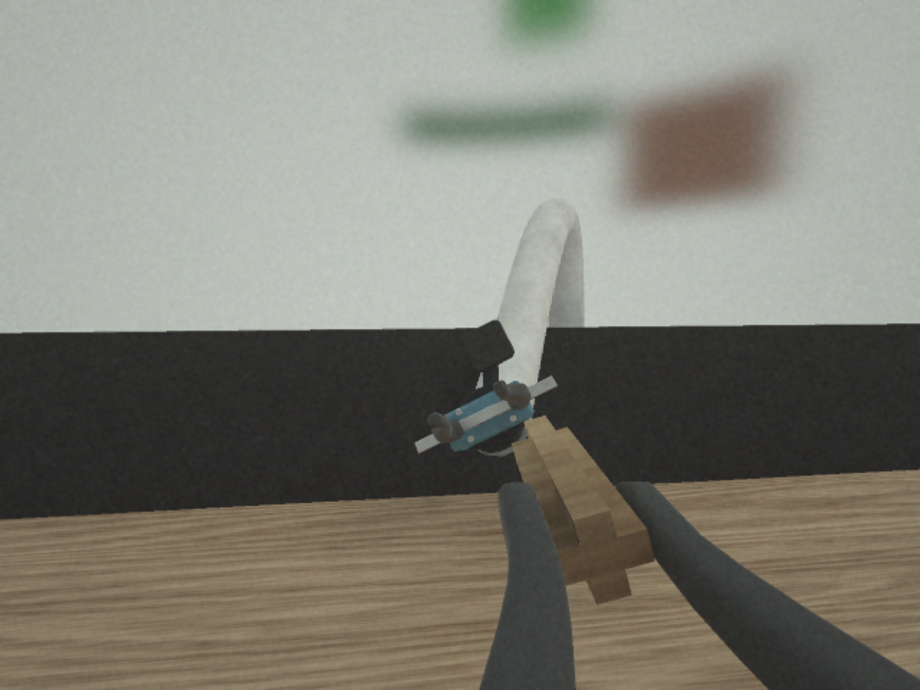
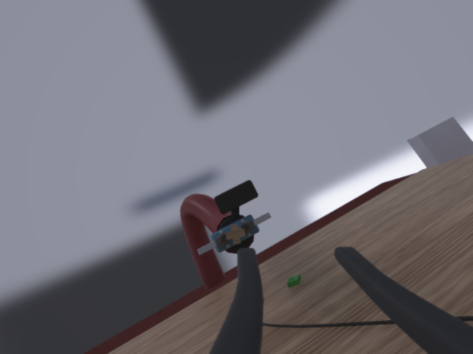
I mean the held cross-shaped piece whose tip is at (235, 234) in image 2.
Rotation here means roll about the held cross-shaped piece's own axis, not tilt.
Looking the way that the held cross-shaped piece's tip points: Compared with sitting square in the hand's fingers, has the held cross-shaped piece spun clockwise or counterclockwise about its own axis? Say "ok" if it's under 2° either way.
counterclockwise
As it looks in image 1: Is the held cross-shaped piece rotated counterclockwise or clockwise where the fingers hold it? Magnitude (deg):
counterclockwise, 16°
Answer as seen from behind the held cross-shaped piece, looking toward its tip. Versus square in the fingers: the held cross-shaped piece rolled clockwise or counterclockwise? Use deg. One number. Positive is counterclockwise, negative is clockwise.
16
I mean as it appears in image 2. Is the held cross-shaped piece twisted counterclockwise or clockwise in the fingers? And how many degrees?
clockwise, 16°
